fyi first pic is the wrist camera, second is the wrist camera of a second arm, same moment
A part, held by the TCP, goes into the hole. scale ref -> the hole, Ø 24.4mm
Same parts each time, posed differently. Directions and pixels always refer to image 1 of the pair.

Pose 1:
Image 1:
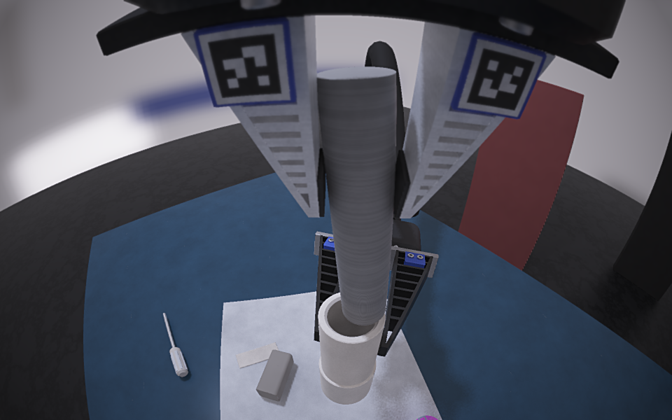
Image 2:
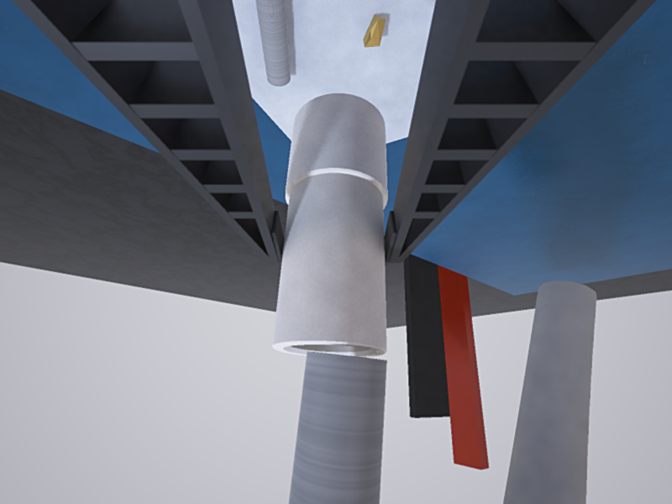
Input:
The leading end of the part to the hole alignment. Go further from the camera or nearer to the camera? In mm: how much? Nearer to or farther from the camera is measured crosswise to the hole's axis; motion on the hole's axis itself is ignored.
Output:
Nearer, 4.8 mm
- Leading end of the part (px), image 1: (364, 306)
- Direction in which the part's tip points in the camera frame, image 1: [0.08, 0.80, 0.60]

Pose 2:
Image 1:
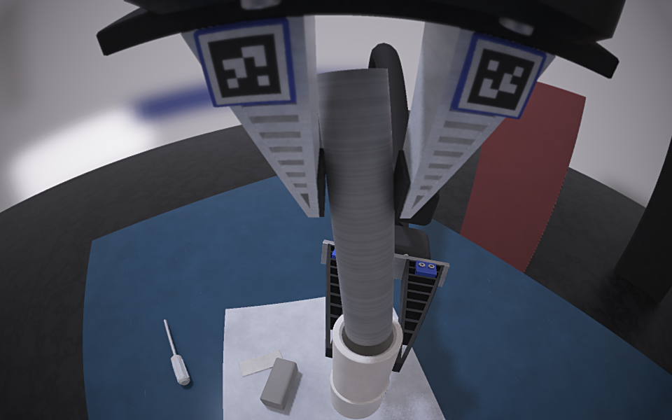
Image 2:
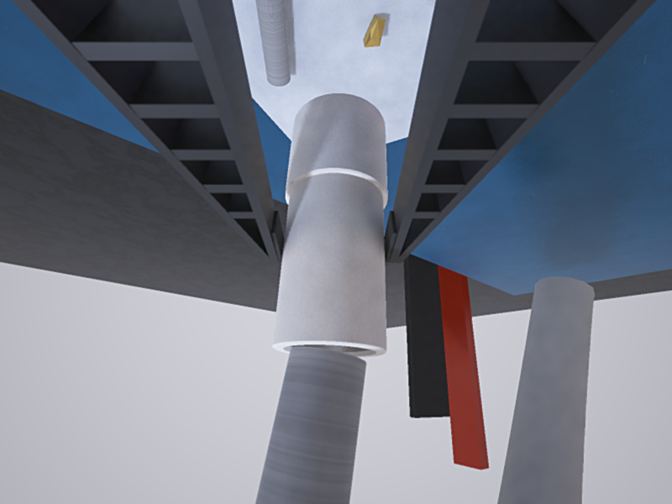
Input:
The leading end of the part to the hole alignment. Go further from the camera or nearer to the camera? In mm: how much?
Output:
Nearer, 1.9 mm
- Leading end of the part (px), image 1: (368, 327)
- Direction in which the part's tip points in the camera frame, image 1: [0.10, 0.90, 0.43]

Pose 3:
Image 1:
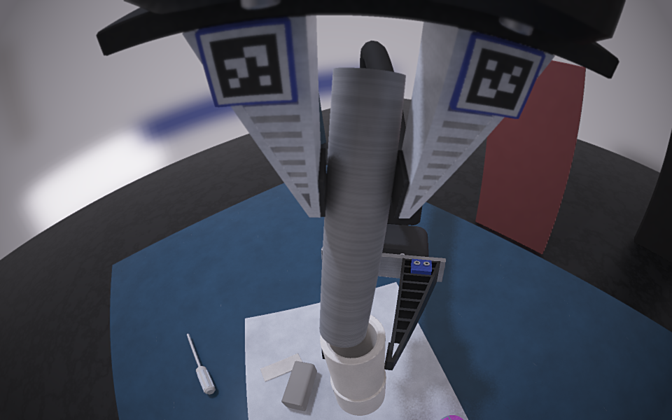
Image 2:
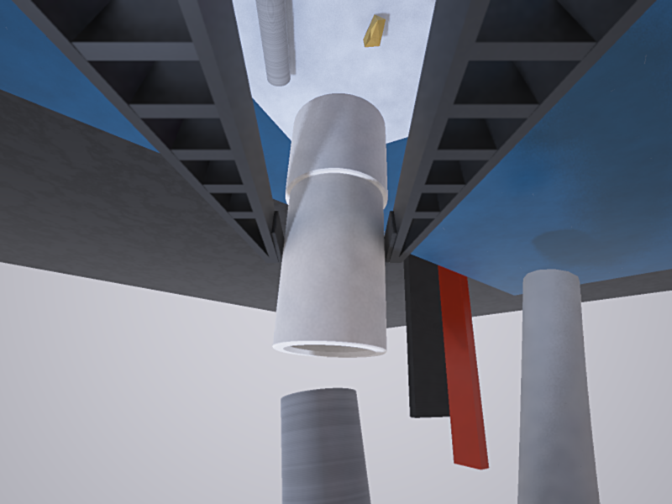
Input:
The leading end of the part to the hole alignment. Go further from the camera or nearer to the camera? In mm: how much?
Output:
Further, 3.1 mm
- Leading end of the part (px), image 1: (343, 329)
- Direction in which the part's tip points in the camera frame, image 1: [-0.06, 0.91, 0.42]

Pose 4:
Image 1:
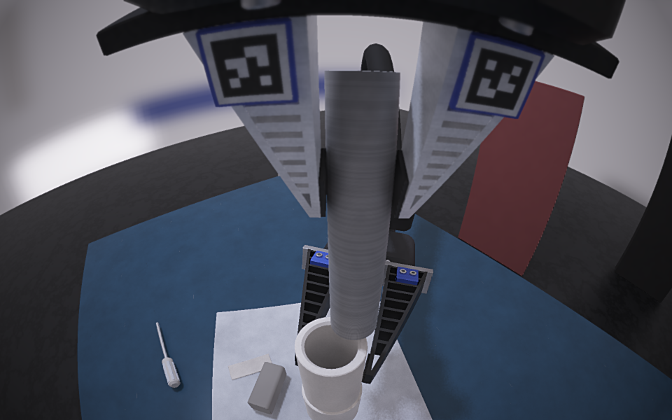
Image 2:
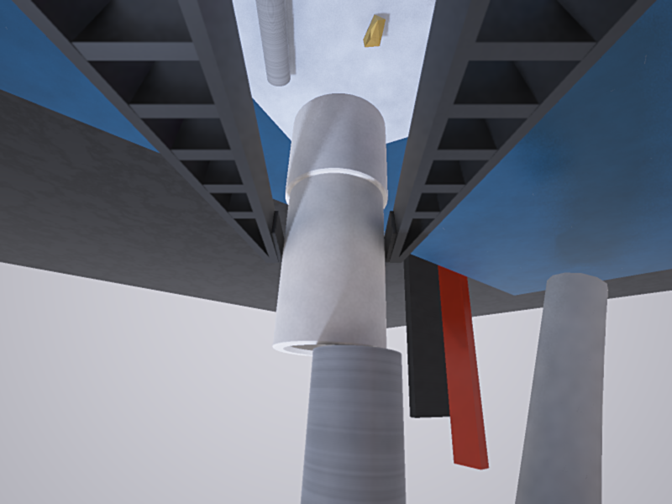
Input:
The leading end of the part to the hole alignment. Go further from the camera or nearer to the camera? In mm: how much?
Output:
Nearer, 12.3 mm
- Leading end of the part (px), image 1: (353, 321)
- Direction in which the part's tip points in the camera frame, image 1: [0.01, 0.87, 0.48]
